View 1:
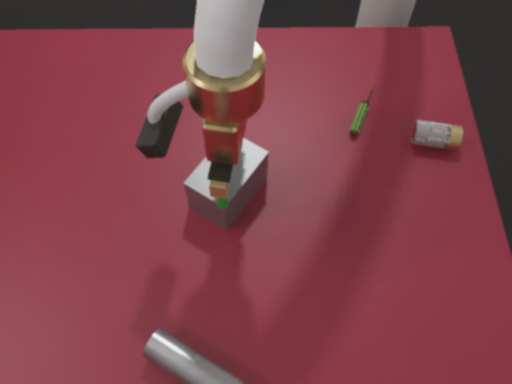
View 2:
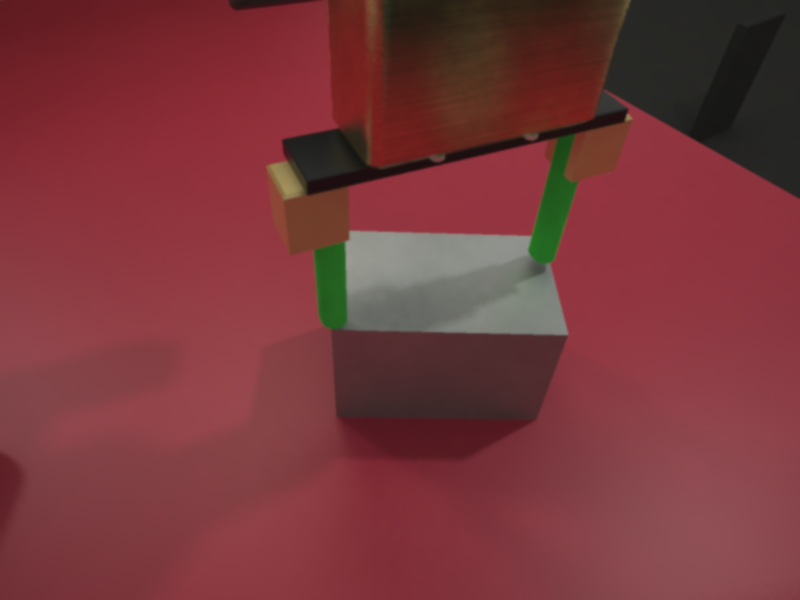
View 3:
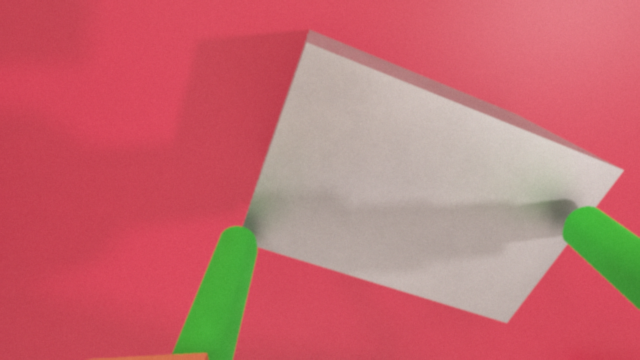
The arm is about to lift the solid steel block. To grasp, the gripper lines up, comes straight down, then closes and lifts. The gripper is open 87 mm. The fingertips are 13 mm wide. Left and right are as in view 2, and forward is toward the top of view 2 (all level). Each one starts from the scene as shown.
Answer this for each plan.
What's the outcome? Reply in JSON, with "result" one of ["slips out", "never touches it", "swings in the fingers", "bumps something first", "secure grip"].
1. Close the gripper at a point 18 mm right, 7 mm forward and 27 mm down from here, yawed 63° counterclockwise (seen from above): {"result": "swings in the fingers"}
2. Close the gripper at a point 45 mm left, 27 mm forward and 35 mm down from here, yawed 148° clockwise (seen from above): {"result": "slips out"}
